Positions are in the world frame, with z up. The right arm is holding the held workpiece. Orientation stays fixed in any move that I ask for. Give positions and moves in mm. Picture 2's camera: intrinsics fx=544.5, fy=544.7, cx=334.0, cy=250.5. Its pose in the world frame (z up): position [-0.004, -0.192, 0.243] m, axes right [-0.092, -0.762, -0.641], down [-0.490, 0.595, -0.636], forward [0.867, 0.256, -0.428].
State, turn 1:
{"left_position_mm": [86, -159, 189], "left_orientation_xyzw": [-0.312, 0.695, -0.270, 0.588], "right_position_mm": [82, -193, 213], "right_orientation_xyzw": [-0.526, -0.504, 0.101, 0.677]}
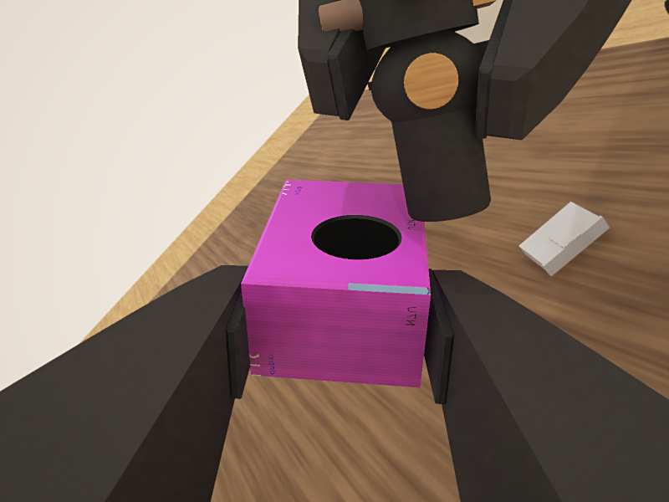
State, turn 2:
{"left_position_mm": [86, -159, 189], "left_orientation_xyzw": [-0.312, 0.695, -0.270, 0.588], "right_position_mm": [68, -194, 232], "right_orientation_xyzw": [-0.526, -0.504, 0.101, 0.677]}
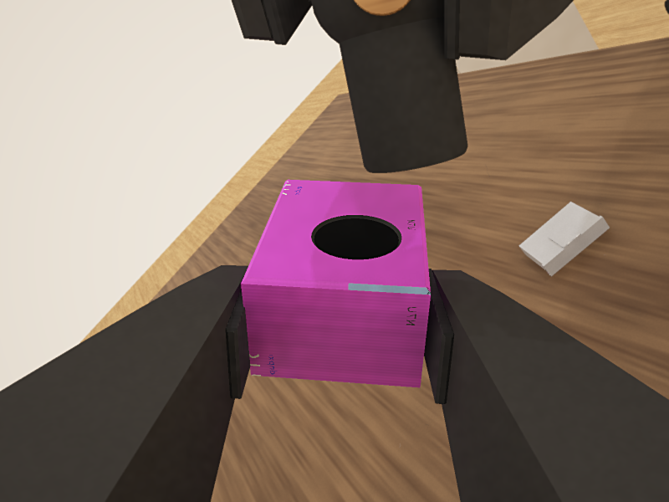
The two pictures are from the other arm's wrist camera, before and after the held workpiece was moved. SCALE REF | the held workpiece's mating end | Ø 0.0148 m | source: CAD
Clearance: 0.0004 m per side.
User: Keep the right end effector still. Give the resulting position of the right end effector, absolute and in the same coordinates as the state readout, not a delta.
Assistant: [68, -194, 232]

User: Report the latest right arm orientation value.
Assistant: [-0.526, -0.504, 0.101, 0.677]
